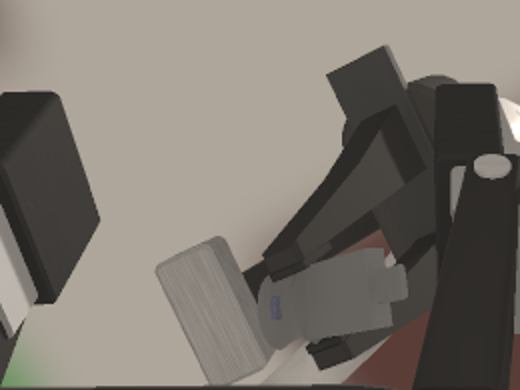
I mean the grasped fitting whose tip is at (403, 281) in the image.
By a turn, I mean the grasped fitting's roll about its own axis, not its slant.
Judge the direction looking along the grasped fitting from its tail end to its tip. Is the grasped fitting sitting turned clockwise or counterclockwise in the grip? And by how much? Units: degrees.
24° counterclockwise
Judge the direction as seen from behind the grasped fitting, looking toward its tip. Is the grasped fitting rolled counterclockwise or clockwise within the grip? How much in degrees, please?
24° counterclockwise
